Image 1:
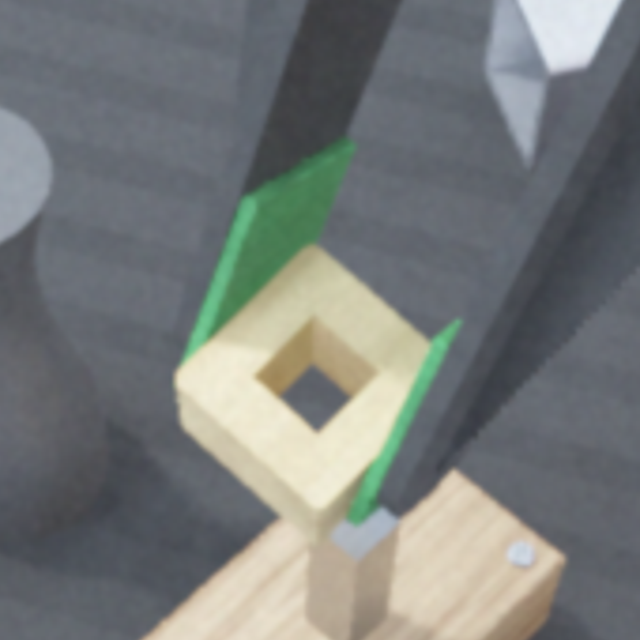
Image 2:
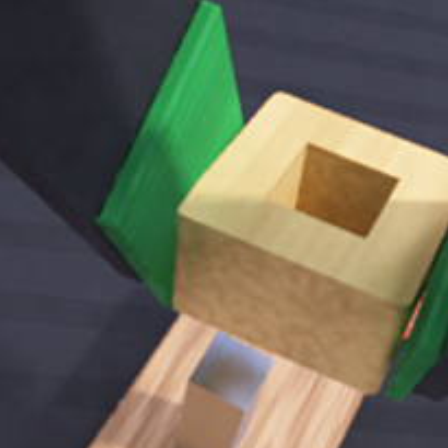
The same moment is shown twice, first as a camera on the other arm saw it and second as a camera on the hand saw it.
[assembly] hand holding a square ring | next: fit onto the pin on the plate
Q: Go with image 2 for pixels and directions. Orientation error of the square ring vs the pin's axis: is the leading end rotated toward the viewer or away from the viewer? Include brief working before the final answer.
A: Leading end at [313, 282]
10 mm back along its center line: [326, 225]
If it were straight, that would be at [331, 238]
The difference has a component of 11.9 px away from the viewer
At about 6.58 px/mm, that's 11.9 / 6.58 = 1.8 mm
Its upper end leans asin(1.8 / 10) = 10° that way, so its leading end points toward the viewer
Answer: Toward

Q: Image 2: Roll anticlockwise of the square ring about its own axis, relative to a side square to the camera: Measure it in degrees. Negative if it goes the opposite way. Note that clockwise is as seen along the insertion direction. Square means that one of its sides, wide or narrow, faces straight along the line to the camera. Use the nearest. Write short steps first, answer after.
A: Across its leading end, its midline runs from [219, 243] to [410, 323]
Square to the camera, that would run from [211, 258] to [414, 306]
So it's rolled about 13° clockwise
Answer: -13

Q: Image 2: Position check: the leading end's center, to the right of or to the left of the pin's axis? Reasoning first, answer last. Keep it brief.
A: Leading end at [313, 282], pin at [231, 370]
Gap along the axis ≈ 26.0 mm
Pushed straight on, it lands at [277, 368]
Its miss has a component of 42.9 px to the right
Scale that way ≈ 6.36 px/mm
Offset = 42.9 / 6.36 = 6.7 mm
Answer: Right

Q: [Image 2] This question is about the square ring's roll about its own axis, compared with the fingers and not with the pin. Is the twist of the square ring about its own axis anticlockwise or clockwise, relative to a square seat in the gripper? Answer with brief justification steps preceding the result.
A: Across its leading end, its midline runs from [219, 243] to [410, 323]
Square in the fingers, that would run from [216, 246] to [411, 319]
So it's rolled about 4° clockwise
Answer: Clockwise

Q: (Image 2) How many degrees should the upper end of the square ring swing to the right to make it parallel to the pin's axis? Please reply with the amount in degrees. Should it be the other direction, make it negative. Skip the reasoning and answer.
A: 6

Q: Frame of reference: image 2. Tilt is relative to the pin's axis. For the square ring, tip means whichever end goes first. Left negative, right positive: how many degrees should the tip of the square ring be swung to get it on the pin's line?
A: -6°

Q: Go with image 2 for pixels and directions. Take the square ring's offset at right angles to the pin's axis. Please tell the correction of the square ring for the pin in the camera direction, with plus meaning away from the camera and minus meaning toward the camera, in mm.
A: -2.9 mm

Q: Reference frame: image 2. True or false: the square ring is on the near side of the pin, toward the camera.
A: False

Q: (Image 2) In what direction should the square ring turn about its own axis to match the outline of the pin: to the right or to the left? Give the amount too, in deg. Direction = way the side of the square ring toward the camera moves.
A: 0°
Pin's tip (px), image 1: [355, 521]
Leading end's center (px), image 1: [314, 419]
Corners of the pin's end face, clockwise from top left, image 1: [309, 522], [353, 482], [401, 520], [357, 561]
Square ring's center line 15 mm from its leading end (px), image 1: [315, 377]
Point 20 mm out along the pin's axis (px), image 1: [362, 450]
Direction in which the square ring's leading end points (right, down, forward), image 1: [0.04, 0.20, 0.98]
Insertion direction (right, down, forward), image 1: [0.02, 0.40, 0.92]
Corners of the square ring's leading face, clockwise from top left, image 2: [263, 186], [440, 259], [374, 399], [168, 309]
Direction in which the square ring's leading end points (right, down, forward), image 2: [-0.16, 0.64, 0.75]
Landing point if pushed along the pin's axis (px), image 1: [309, 513]
